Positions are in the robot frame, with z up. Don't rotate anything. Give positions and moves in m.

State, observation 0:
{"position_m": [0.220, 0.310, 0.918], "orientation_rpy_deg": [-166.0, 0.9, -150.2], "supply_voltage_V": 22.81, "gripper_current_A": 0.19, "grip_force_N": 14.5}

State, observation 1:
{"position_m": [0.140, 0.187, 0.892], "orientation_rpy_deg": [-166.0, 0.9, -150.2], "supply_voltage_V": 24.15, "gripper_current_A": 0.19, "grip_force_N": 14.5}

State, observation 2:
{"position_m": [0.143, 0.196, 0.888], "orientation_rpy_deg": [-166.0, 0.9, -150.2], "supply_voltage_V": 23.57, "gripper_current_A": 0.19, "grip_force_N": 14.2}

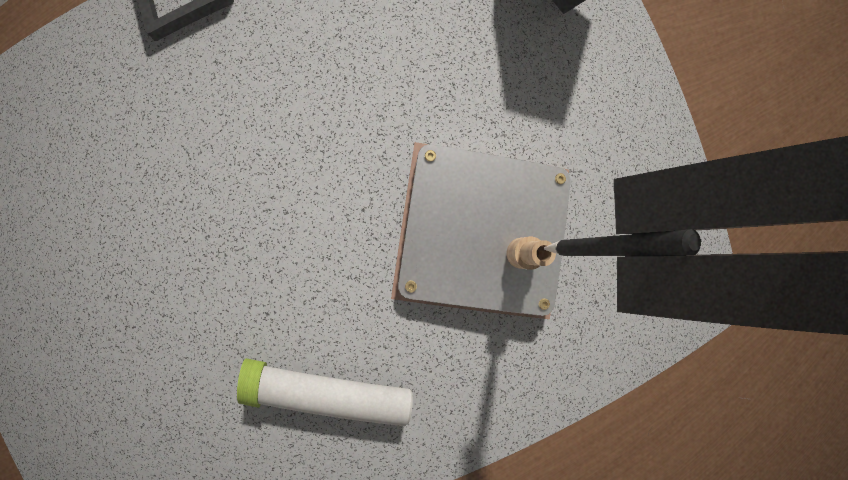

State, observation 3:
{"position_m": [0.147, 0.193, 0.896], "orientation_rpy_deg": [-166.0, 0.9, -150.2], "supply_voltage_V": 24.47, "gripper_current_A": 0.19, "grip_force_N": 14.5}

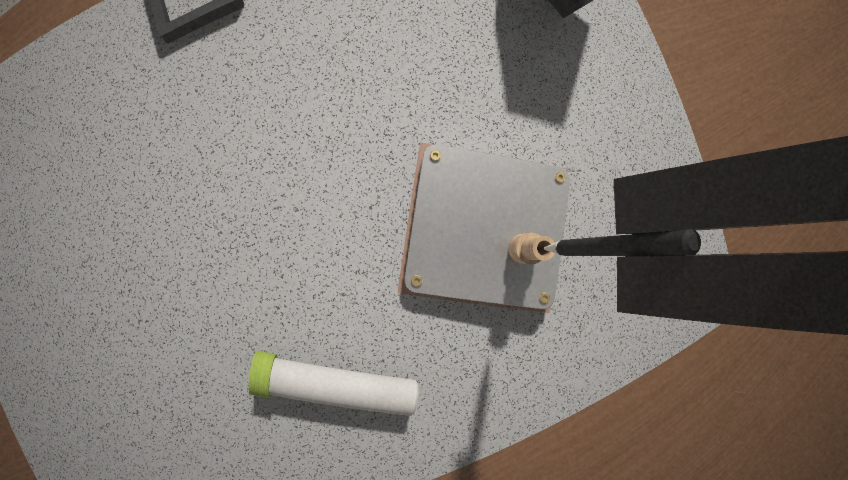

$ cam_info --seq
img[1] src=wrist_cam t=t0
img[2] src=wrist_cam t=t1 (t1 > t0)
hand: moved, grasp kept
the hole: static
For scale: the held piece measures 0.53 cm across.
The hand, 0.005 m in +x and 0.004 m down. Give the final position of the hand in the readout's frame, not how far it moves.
[0.152, 0.193, 0.892]

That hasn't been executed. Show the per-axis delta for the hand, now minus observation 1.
[0.007, 0.006, 0.004]
